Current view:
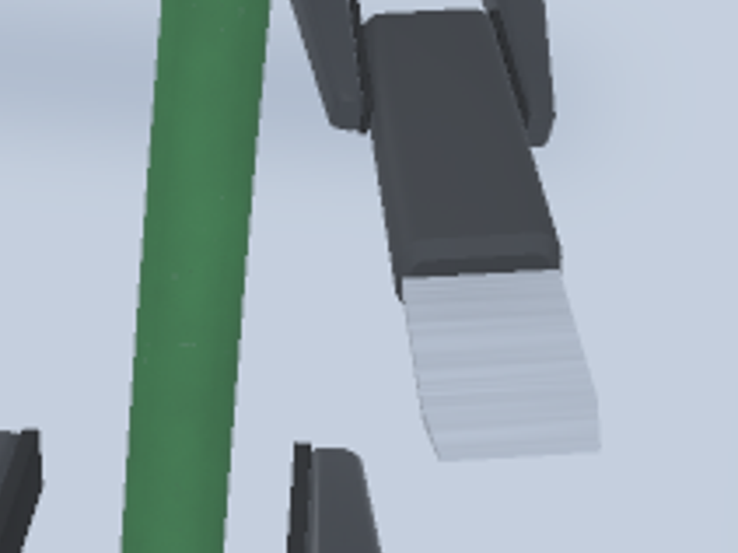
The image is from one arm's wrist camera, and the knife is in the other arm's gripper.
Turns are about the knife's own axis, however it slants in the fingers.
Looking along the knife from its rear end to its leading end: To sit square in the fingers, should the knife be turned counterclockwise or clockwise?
Counterclockwise
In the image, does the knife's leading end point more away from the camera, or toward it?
Toward
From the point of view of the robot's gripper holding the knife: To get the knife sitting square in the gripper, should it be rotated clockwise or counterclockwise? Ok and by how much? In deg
10° counterclockwise
